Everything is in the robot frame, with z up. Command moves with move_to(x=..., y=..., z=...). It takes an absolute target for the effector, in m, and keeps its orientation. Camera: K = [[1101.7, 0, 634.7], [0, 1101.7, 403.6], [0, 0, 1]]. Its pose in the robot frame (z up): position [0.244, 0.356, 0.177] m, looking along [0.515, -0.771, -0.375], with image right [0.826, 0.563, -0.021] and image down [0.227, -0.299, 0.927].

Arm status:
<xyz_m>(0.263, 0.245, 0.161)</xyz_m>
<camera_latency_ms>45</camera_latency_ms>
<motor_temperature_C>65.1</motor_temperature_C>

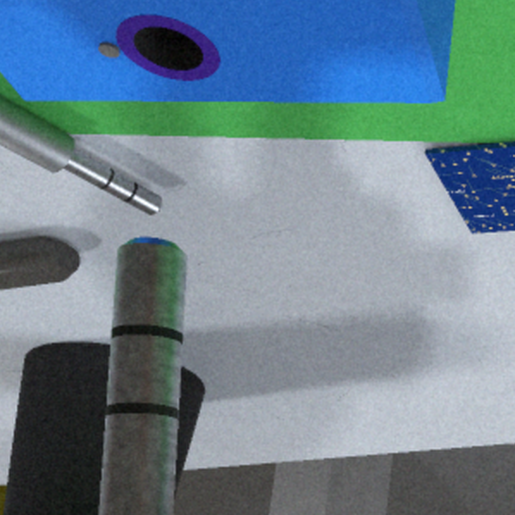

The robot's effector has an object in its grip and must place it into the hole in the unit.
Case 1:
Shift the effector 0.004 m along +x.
move_to(x=0.267, y=0.245, z=0.161)

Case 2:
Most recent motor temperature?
65.1 C
